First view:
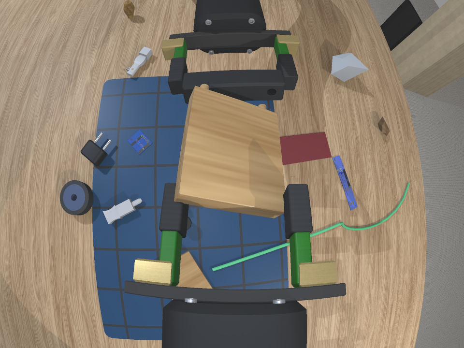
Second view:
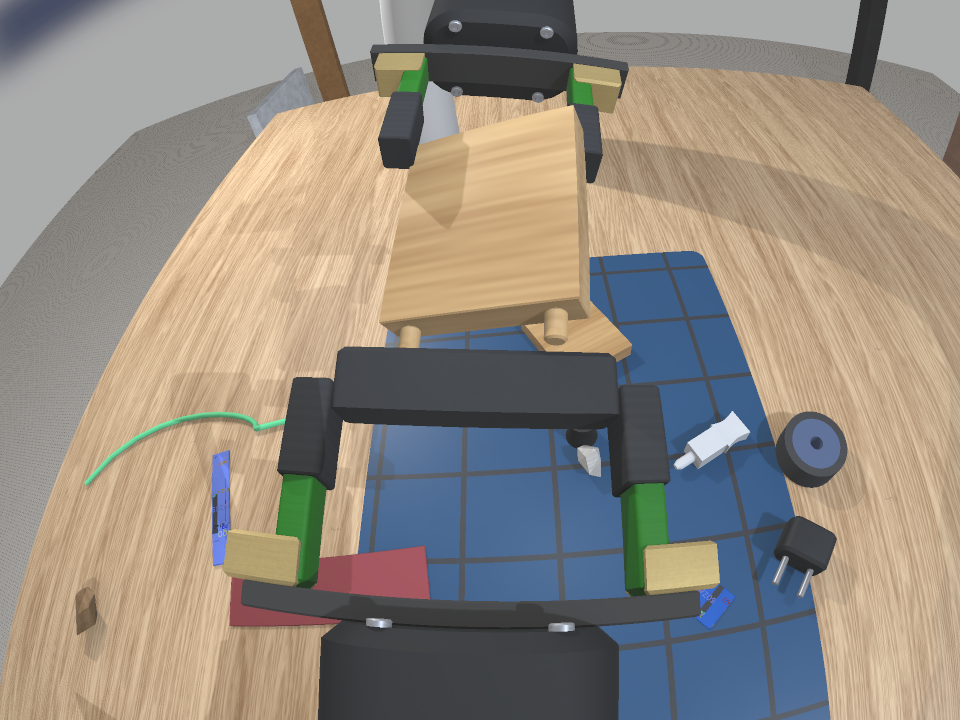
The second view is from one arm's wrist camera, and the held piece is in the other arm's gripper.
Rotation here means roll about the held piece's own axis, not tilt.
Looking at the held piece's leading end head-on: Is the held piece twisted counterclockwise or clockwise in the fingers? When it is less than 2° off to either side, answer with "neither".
counterclockwise
